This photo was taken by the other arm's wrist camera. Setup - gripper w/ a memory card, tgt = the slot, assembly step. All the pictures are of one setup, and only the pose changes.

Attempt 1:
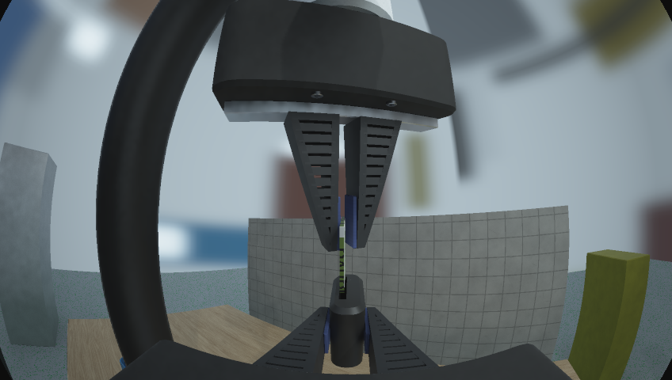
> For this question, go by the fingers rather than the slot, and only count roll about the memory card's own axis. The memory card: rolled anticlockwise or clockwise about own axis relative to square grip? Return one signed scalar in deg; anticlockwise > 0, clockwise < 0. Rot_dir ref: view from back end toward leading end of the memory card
-21
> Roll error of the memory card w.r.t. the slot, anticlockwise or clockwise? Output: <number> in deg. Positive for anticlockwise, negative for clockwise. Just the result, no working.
0
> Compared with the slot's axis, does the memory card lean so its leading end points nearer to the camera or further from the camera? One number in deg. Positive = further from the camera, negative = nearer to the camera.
0
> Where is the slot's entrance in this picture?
(343, 286)

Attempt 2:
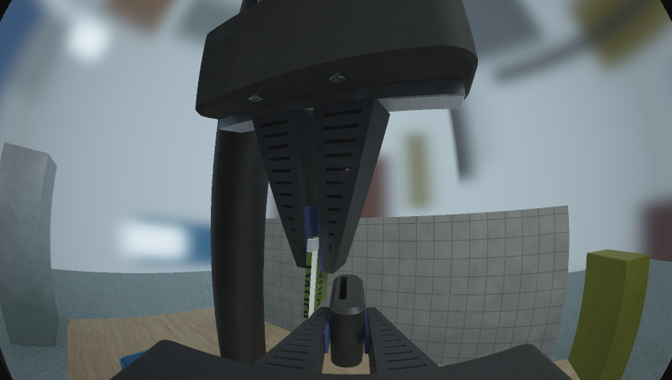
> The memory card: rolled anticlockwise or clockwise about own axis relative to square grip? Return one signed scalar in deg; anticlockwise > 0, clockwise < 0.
11
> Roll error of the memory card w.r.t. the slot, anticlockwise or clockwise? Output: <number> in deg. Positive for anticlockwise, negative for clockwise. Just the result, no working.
-11
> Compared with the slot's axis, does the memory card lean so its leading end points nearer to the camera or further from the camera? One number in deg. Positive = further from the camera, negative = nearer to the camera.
-5
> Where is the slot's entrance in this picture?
(343, 286)

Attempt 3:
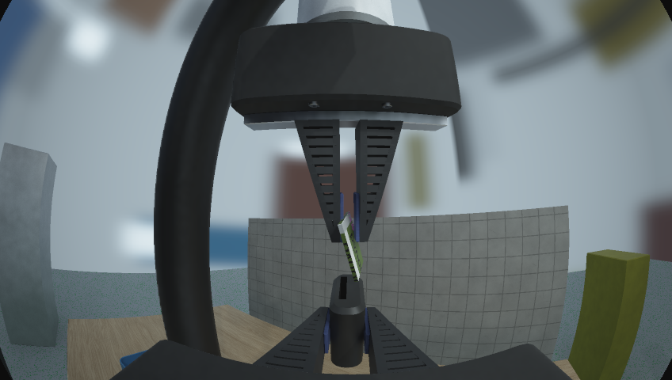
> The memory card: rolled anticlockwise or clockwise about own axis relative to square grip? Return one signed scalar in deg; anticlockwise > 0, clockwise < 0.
-14
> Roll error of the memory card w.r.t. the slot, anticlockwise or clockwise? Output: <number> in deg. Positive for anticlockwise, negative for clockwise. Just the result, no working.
-10
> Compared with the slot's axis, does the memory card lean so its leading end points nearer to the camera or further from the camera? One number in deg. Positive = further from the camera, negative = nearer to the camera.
3
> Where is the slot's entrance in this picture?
(343, 286)

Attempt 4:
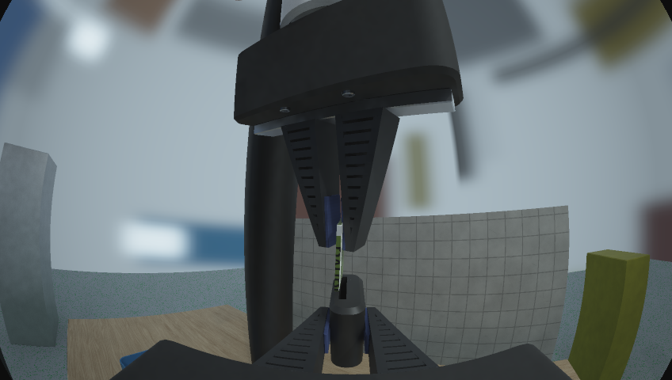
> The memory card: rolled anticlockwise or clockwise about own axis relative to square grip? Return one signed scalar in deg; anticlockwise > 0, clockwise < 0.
26
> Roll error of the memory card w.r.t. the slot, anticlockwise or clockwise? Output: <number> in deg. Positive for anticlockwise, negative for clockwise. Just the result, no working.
-3
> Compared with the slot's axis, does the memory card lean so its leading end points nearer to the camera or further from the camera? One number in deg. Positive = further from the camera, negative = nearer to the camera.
-1
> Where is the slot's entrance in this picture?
(343, 286)
